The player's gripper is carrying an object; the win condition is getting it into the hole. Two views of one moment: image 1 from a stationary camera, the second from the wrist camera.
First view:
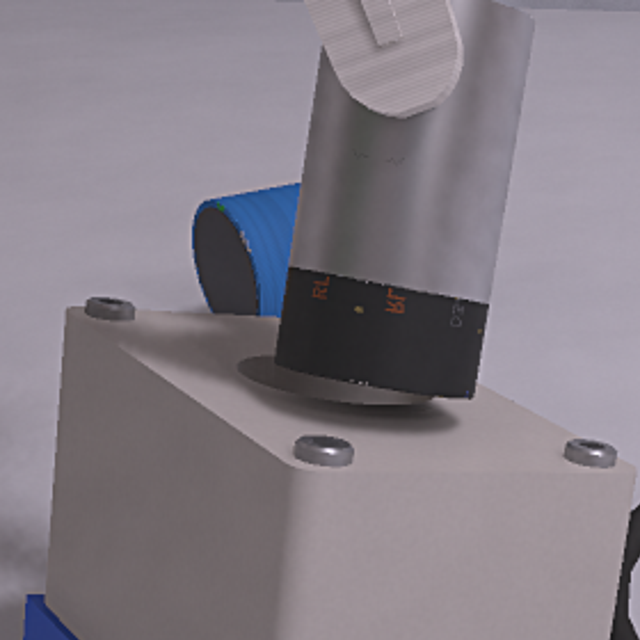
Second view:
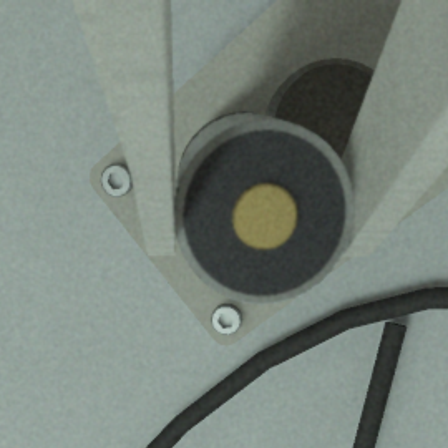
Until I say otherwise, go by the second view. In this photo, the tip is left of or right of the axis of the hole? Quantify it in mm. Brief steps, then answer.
Tip at (241, 180), hole at (331, 134)
Gap along the axis ≈ 4.3 mm
Pushed straight in, it lands at (244, 178)
Its miss has a component of 85.2 px left
Scale that way ≈ 4.96 px/mm
Offset = 85.2 / 4.96 = 17.2 mm
Answer: 17.2 mm left
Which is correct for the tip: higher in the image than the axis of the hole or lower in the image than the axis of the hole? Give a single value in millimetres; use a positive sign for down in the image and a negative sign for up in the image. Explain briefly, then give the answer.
Tip at (241, 180), hole at (331, 134)
Gap along the axis ≈ 4.3 mm
Pushed straight in, it lands at (244, 178)
Its miss has a component of 45.5 px down in the image
Scale that way ≈ 5.19 px/mm
Offset = 45.5 / 5.19 = 8.8 mm
Answer: +8.8
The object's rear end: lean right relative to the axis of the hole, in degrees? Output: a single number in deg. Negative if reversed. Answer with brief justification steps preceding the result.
Tip at (241, 180)
50 mm back along its center line: (264, 216)
If it were straight, that would be at (204, 215)
The difference has a component of 59.7 px right
At about 6.92 px/mm, that's 59.7 / 6.92 = 8.6 mm
Its rear end leans asin(8.6 / 50) = 10° that way, so its tip points left
Answer: +10
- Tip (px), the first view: (374, 382)
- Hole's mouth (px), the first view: (338, 379)
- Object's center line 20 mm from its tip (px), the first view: (398, 231)
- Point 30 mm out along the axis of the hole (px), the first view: (362, 164)
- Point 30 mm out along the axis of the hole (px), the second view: (329, 142)
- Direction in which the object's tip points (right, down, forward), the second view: [-0.01, -0.38, 0.93]
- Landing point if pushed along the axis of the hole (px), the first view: (370, 414)
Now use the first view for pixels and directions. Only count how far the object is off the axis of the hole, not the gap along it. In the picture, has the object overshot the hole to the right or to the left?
It has overshot to the right.
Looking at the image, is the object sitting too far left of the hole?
No
